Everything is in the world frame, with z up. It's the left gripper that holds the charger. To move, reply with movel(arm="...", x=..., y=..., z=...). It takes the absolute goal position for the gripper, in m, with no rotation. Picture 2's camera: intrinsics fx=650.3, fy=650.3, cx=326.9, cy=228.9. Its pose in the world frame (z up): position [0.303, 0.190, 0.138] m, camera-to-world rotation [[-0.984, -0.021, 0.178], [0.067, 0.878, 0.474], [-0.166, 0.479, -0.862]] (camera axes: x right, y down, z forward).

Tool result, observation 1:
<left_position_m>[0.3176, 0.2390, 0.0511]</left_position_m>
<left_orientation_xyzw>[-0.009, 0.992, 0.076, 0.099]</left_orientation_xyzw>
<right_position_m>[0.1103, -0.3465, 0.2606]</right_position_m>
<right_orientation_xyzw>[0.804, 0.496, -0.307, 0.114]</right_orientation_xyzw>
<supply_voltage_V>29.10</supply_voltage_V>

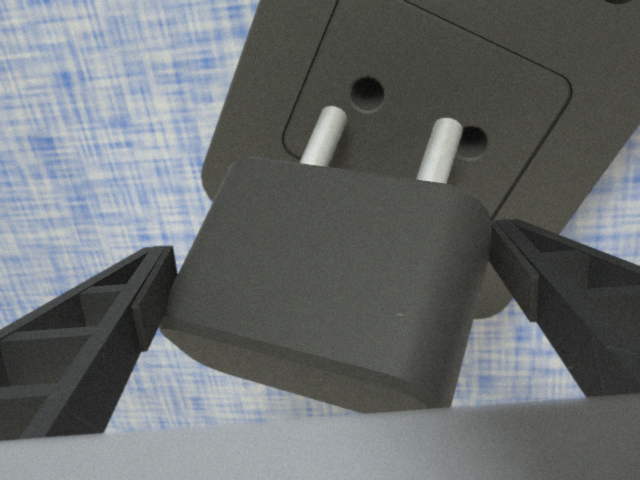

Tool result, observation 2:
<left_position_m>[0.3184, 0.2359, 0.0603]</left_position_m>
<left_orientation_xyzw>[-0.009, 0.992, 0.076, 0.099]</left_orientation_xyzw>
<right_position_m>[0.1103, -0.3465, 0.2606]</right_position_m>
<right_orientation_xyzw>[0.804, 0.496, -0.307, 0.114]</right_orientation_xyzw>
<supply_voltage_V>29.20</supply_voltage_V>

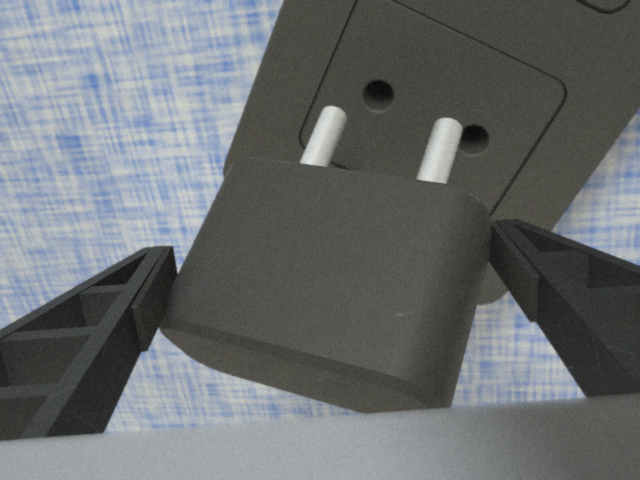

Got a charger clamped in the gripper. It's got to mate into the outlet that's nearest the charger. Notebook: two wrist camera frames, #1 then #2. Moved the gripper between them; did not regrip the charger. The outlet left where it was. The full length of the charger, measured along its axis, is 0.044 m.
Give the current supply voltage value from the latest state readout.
29.20 V

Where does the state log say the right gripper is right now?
[0.1103, -0.3465, 0.2606]
